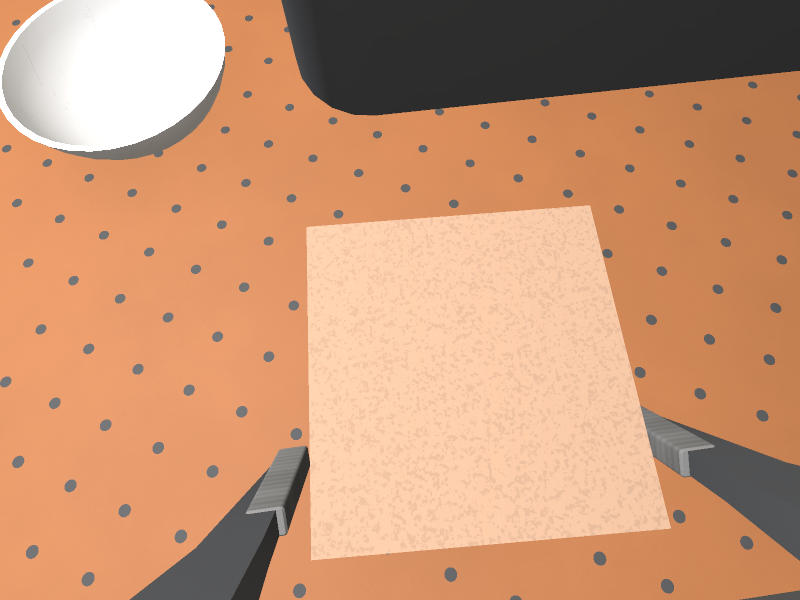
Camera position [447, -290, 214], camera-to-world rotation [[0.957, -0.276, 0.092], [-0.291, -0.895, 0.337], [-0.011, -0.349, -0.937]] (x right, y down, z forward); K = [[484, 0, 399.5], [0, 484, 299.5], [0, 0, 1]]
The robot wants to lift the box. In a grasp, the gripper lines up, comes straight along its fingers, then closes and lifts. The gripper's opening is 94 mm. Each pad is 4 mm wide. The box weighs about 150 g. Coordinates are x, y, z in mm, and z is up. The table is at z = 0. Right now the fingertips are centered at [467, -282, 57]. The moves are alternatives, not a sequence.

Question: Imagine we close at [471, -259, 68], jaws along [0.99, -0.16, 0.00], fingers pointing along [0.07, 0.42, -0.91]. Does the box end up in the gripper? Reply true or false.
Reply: true

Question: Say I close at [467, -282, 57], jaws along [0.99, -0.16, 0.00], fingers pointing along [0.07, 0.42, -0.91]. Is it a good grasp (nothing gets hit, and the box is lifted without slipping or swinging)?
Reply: Yes.

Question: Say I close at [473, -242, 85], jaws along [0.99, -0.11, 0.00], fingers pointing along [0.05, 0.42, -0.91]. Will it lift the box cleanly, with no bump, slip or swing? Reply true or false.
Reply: true

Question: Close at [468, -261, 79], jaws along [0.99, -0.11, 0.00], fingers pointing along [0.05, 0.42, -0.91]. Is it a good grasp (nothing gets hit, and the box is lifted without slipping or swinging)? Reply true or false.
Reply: true

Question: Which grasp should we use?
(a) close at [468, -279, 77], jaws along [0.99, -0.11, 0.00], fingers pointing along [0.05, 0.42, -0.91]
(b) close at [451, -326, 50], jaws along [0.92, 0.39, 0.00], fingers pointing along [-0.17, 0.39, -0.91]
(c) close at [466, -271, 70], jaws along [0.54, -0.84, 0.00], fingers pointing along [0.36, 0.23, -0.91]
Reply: (a)

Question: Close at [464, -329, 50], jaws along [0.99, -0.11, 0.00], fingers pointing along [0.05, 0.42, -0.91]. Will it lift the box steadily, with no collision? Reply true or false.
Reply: false

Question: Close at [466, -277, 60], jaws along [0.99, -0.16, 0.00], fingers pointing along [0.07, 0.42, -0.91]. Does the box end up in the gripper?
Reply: Yes.
